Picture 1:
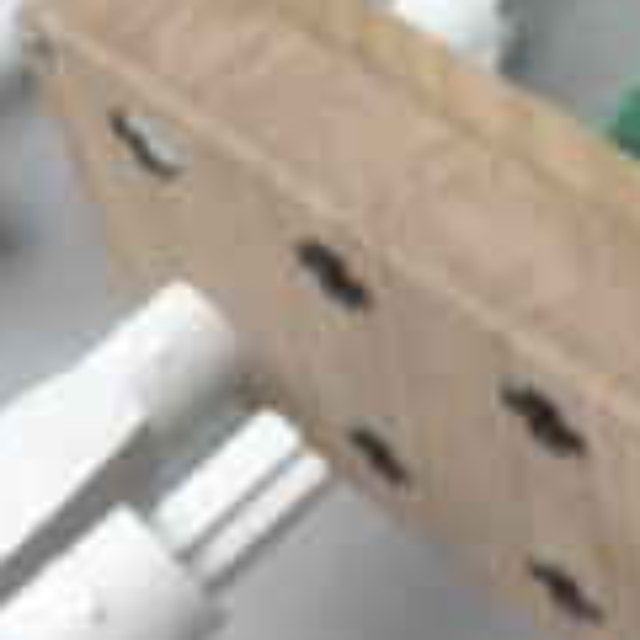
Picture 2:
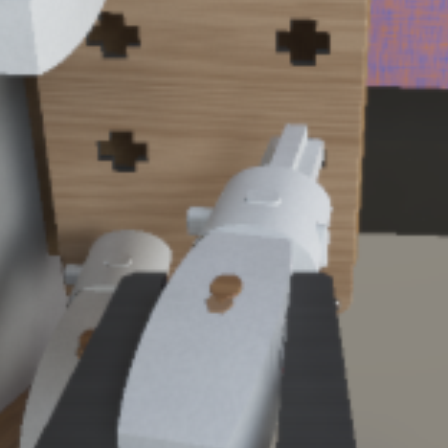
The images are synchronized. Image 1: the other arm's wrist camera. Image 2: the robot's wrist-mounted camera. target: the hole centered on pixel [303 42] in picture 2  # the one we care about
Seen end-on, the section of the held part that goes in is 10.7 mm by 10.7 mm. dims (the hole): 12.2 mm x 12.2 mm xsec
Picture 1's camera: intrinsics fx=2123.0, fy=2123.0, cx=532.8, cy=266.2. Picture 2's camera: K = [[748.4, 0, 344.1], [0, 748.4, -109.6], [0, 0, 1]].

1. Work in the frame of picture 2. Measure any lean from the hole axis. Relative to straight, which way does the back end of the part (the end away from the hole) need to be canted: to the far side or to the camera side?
Far side

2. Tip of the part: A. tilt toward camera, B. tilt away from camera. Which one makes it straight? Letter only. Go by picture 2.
A

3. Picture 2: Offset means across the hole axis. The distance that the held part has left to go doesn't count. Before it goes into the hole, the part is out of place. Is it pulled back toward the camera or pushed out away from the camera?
Pushed out

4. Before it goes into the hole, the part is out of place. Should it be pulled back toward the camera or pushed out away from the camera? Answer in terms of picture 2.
Pulled back

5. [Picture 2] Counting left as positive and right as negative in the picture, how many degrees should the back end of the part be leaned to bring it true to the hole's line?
-9°

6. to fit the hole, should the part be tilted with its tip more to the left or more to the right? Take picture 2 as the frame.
left
